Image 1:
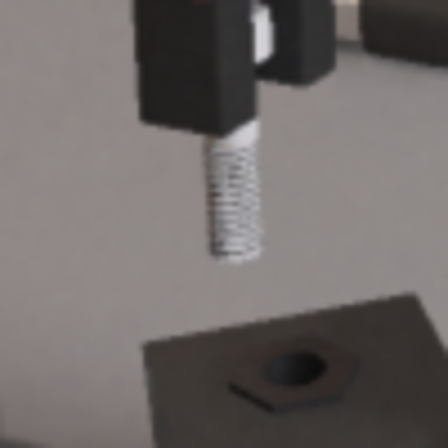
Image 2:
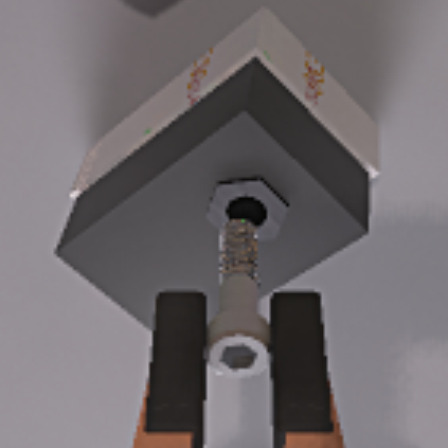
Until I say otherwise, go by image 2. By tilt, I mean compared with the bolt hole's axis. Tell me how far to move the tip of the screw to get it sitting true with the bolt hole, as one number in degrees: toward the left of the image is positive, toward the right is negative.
-6°

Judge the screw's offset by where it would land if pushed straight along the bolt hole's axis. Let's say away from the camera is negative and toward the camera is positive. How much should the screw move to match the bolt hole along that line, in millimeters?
-6 mm

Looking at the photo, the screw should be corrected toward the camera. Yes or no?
No

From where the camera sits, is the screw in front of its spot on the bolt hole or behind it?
in front
